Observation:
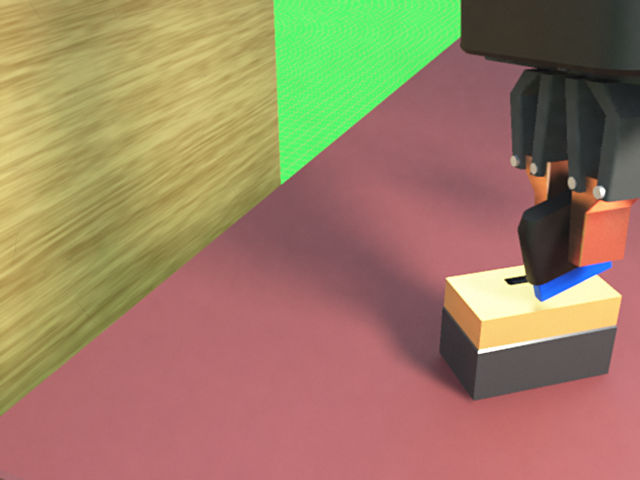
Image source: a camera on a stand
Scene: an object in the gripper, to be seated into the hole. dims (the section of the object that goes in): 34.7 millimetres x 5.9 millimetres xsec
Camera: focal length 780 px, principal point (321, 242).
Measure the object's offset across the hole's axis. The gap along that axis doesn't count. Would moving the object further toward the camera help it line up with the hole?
No

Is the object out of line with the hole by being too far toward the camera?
Yes

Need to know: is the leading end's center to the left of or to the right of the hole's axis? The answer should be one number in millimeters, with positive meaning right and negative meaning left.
13.3

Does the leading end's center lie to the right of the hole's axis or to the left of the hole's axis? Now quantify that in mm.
13.3 mm right

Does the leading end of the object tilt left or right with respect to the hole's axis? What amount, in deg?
11 deg right

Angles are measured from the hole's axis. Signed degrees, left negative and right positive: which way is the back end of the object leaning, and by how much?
-11°

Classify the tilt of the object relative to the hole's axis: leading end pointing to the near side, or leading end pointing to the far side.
far side

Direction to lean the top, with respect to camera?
Away from the camera.
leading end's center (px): (573, 281)
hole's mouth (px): (541, 276)
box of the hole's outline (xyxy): [502, 267, 579, 285]
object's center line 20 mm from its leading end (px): (568, 246)
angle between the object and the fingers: 26 deg
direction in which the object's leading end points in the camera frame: [0.29, 0.72, 0.63]
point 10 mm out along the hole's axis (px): (544, 256)
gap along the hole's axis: 7.7 mm
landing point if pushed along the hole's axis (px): (570, 296)
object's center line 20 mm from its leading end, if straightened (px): (580, 239)
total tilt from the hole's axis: 21 deg
